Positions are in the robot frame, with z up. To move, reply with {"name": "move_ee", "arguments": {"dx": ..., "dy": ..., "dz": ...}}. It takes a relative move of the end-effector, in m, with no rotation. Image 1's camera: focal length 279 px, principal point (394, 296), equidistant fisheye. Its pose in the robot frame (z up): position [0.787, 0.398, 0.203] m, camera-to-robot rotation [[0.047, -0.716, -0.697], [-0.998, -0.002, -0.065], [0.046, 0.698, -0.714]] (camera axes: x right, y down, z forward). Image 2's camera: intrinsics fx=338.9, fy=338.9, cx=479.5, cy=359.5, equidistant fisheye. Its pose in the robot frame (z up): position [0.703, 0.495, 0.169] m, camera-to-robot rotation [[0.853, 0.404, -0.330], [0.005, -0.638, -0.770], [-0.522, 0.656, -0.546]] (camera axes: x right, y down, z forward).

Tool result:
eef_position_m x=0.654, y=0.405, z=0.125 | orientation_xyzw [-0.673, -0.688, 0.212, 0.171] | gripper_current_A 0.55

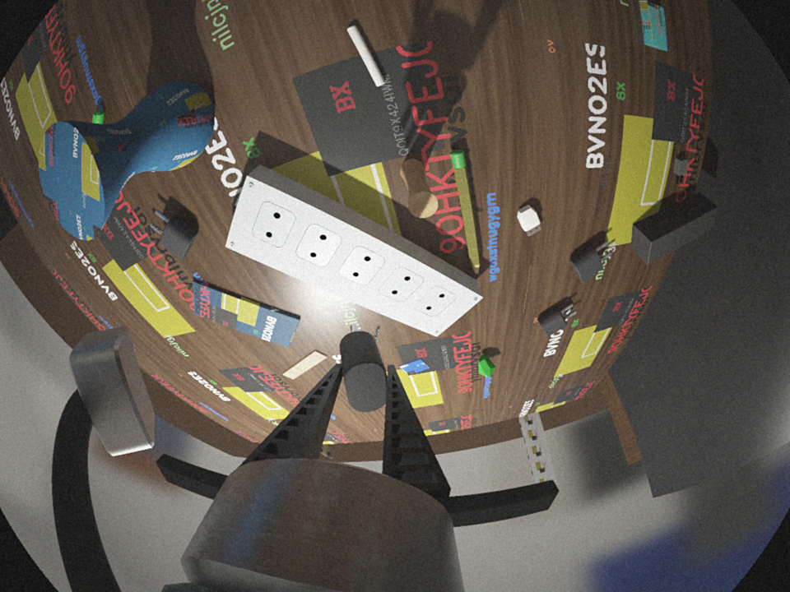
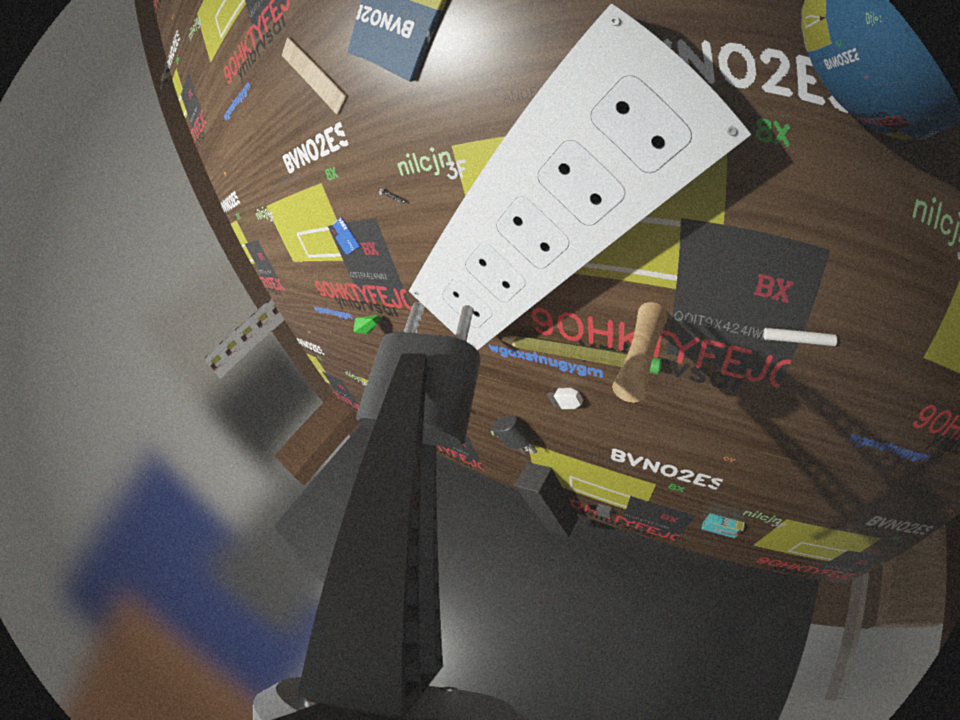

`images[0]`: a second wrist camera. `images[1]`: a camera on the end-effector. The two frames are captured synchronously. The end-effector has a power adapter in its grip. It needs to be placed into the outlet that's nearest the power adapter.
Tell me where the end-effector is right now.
x=0.654, y=0.405, z=0.125
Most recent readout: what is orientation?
[-0.673, -0.688, 0.212, 0.171]
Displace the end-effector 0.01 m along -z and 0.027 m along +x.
{"name": "move_ee", "arguments": {"dx": 0.027, "dy": 0.000, "dz": -0.010}}
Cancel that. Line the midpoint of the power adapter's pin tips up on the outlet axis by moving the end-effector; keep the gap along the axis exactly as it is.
{"name": "move_ee", "arguments": {"dx": 0.003, "dy": -0.001, "dz": 0.000}}
